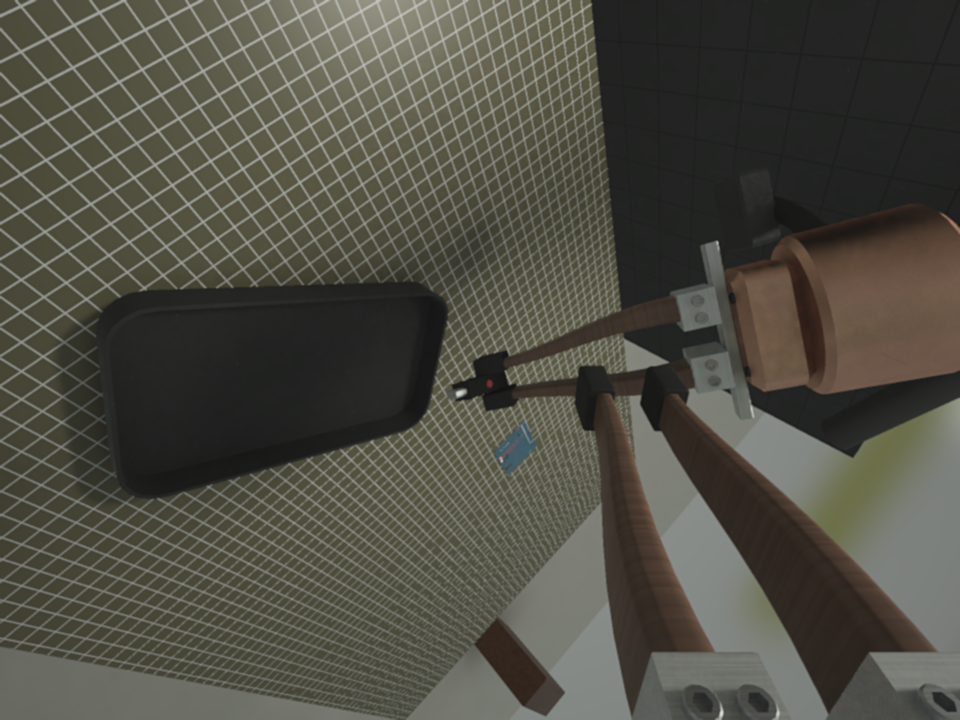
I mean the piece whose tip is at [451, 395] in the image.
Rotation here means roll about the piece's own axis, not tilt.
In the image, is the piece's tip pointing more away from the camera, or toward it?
toward

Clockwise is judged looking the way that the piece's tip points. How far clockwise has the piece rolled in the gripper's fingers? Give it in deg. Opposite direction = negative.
+2

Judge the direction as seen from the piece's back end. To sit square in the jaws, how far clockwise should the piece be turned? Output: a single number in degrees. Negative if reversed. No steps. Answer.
-2
